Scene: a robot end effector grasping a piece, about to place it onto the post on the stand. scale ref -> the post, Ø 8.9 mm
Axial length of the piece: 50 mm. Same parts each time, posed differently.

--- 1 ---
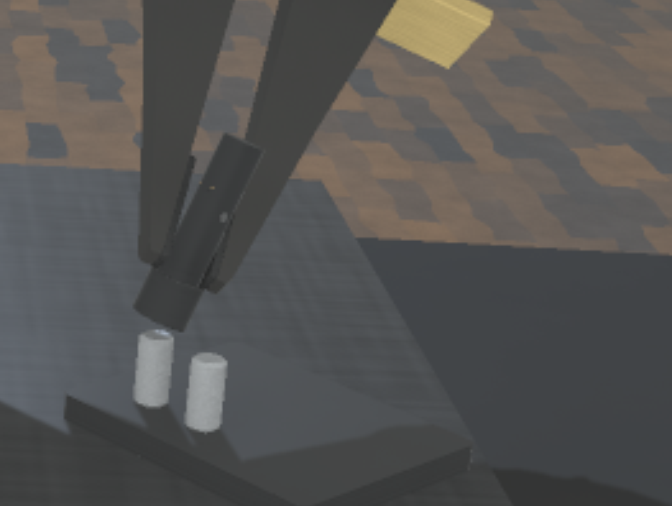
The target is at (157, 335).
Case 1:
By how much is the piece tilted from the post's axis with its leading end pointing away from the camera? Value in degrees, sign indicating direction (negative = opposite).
-12.1
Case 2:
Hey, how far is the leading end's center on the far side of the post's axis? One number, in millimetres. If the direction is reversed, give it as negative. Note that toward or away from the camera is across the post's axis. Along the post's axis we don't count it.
-1.6

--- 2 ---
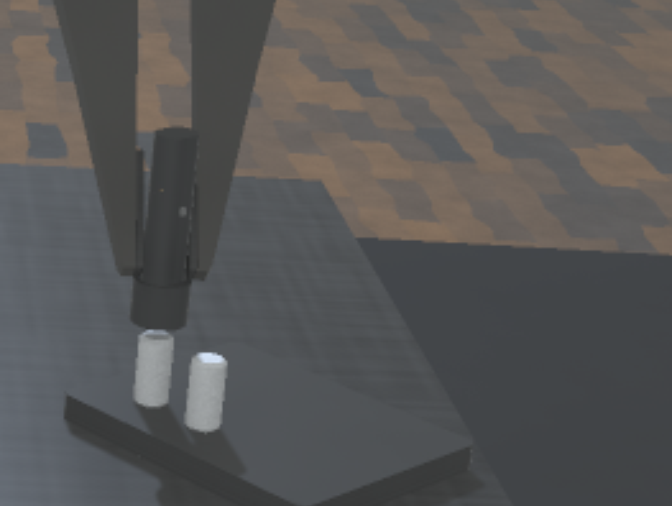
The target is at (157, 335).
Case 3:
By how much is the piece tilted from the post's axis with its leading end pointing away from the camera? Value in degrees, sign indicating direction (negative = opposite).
0.0
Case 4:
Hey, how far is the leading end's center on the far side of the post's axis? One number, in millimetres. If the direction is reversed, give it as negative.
0.1

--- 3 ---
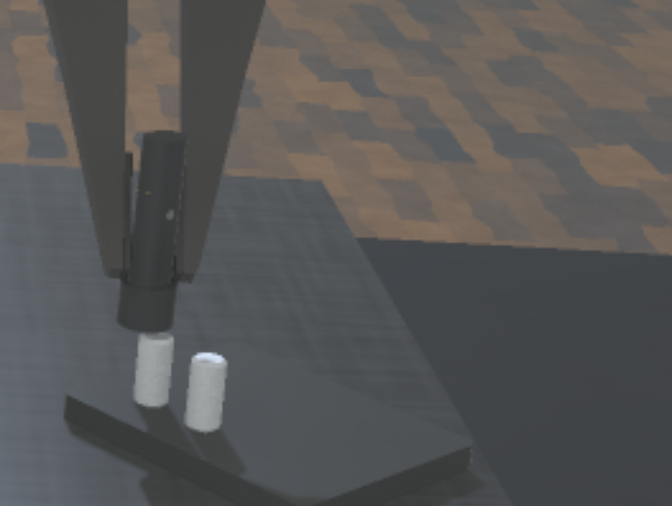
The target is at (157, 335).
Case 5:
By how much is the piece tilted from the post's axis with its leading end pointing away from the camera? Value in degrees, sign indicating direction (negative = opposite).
0.2
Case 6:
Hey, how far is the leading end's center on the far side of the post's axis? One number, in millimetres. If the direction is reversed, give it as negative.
3.0

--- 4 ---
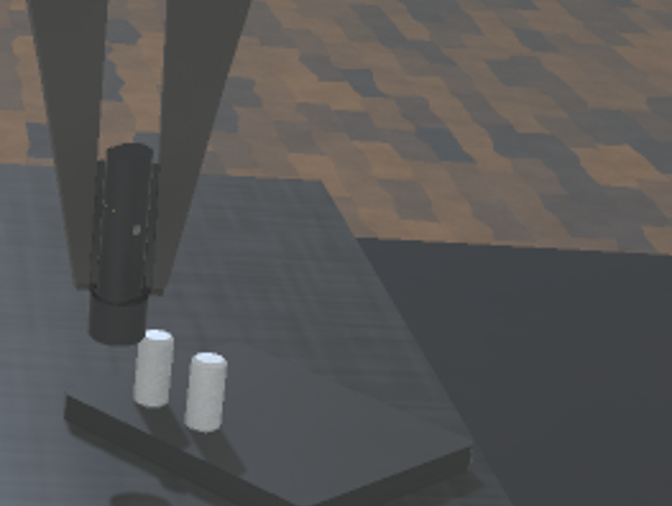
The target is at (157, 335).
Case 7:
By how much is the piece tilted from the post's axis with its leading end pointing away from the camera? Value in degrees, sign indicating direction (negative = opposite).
7.5
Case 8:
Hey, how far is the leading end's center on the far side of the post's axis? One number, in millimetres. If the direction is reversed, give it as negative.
-7.8

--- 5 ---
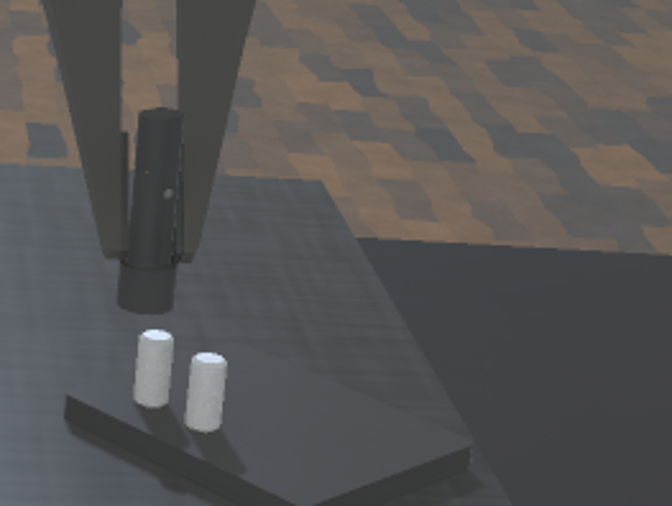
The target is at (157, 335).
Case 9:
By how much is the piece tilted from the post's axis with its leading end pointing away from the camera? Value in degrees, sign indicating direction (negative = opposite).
0.4
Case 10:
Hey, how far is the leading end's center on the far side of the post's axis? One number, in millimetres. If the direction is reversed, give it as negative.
-5.0

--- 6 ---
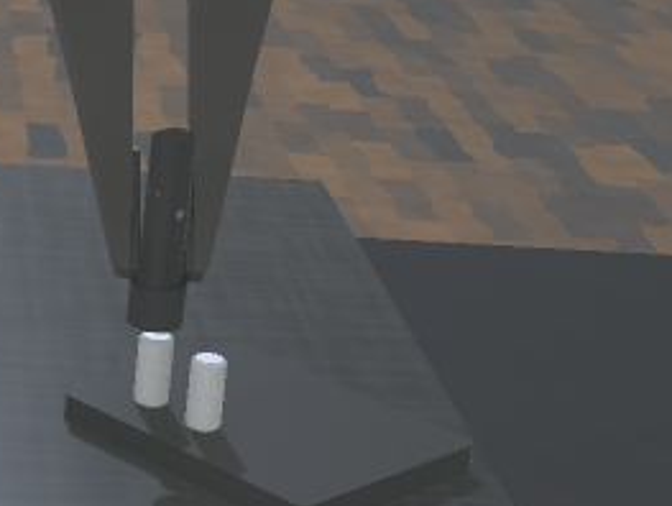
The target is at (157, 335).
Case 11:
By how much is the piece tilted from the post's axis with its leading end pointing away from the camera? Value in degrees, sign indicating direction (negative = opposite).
3.2
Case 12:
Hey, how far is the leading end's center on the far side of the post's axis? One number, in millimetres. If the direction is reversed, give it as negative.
-3.7
